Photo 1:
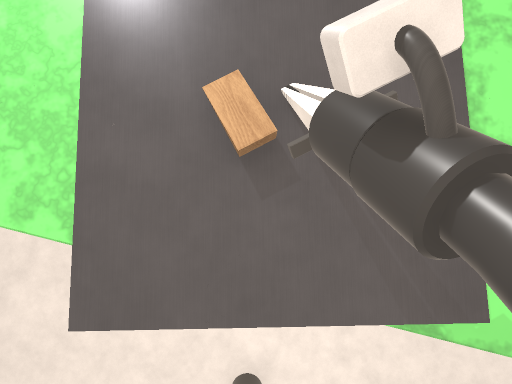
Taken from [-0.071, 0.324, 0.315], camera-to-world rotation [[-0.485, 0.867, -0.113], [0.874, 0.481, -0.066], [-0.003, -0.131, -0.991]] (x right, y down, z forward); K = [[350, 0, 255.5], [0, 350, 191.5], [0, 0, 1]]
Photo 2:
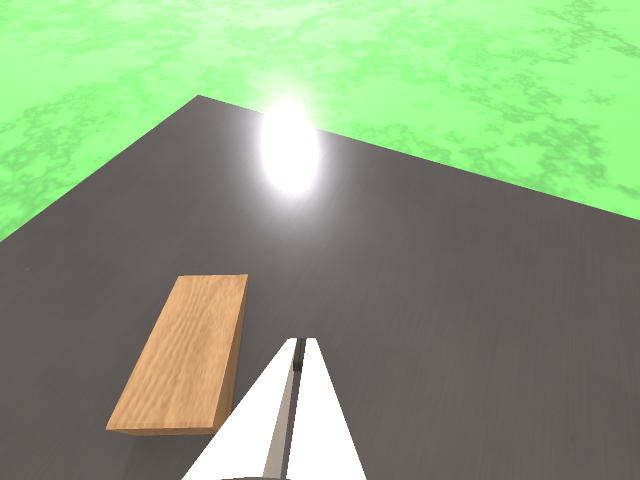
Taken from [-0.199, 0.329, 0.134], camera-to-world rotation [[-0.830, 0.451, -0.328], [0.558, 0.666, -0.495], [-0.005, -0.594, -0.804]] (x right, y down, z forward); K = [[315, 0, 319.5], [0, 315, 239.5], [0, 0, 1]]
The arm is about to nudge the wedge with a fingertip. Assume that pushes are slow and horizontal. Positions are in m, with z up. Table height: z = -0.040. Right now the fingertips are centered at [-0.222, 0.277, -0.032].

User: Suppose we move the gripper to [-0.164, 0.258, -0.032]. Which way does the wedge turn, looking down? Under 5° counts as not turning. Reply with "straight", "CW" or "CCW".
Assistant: CW
